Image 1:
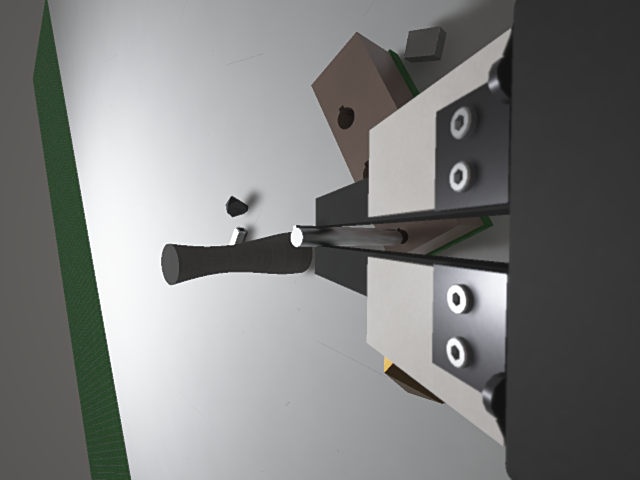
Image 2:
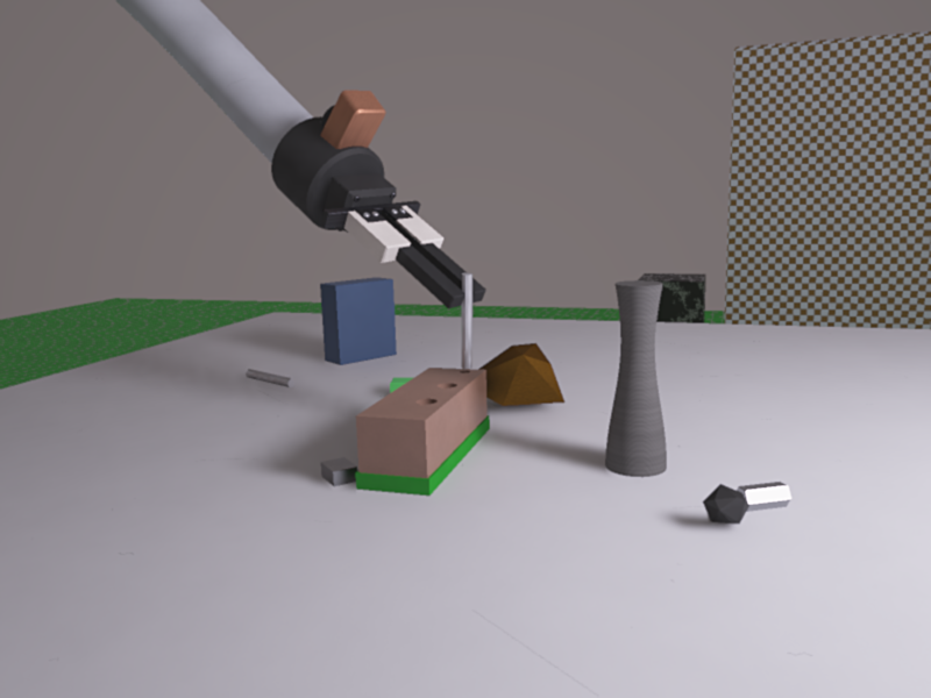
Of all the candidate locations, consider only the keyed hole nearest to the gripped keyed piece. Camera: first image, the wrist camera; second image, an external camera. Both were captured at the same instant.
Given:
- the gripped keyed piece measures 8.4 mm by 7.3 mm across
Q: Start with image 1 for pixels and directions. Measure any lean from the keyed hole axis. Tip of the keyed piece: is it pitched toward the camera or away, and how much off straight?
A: Toward, 5°

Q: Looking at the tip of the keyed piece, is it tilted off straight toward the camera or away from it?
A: Toward

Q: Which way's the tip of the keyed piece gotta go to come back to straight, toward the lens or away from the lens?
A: Away

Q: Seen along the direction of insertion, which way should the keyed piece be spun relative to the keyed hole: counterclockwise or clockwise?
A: It should be spun counterclockwise.

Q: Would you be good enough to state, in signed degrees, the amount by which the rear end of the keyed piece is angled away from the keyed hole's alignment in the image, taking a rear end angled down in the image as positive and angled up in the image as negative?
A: -3°

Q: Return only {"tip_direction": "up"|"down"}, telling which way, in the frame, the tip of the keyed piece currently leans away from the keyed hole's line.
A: {"tip_direction": "down"}

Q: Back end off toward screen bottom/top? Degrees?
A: Toward screen top, 3°

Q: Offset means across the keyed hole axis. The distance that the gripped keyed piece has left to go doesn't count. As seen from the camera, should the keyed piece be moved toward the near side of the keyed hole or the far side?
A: near

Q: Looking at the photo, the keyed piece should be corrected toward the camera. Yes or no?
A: Yes

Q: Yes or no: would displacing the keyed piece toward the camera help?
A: Yes
